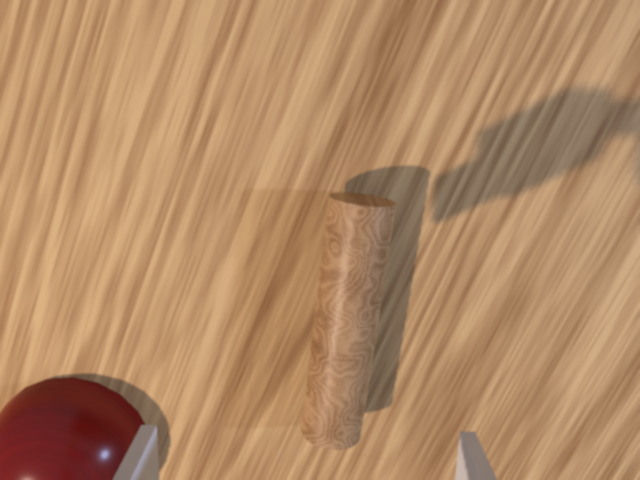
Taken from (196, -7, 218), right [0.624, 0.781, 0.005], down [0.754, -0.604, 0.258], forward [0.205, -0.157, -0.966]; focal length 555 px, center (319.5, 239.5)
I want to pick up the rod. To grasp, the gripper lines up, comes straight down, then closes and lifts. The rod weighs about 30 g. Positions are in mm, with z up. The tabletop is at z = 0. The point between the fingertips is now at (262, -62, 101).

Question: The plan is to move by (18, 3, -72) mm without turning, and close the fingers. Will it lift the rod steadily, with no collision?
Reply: No.

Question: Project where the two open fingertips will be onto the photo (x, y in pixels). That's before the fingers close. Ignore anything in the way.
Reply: (252, 359) and (444, 363)
